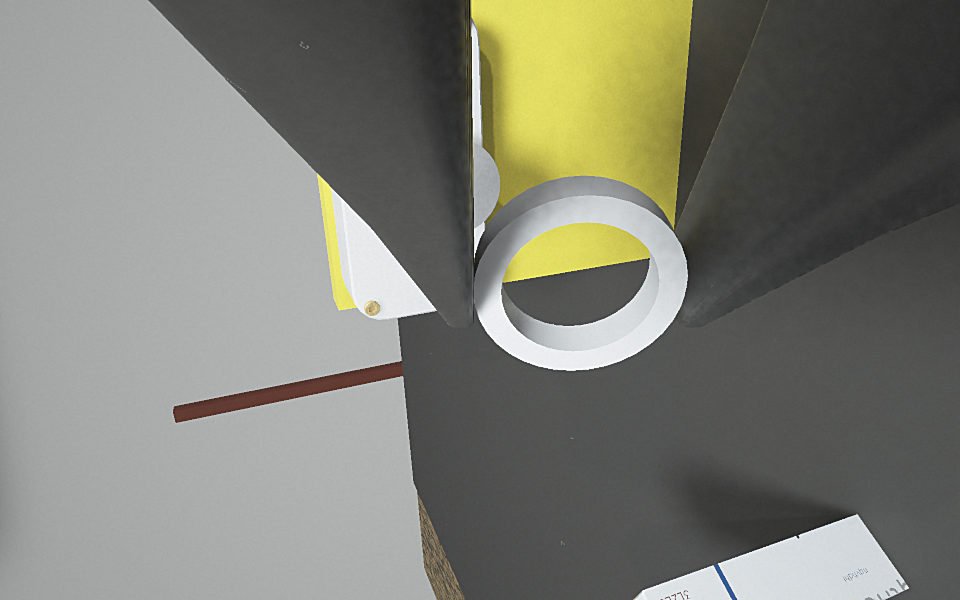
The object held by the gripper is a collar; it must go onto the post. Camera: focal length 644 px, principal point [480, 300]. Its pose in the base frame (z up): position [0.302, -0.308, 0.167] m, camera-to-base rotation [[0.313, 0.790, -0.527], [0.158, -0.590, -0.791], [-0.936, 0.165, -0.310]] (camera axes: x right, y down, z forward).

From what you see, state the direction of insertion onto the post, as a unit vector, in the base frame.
[-0.84, -0.54, 0.00]

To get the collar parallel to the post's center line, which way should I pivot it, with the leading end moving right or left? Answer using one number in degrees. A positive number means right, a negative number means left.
-20

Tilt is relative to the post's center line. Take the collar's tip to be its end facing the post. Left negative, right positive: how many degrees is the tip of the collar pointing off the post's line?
20°

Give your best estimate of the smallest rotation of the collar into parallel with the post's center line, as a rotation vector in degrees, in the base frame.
[-11, 17, 14]

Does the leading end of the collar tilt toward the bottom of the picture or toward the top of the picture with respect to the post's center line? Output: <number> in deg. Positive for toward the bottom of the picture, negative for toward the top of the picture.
-14

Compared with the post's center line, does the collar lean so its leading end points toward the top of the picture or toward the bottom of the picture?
Up

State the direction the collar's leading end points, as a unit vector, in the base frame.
[-0.89, -0.29, -0.35]

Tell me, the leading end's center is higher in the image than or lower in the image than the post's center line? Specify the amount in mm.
0.9 mm lower
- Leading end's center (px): [574, 267]
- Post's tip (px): [455, 188]
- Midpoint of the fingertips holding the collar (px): [572, 287]
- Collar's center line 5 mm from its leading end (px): [578, 285]
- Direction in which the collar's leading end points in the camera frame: [0.00, -0.59, 0.81]
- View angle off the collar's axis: 34°
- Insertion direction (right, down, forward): [-0.35, -0.35, 0.87]
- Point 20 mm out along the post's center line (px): [484, 206]
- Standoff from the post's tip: 60.5 mm
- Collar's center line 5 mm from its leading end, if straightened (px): [589, 277]
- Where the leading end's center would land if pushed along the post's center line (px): [455, 191]
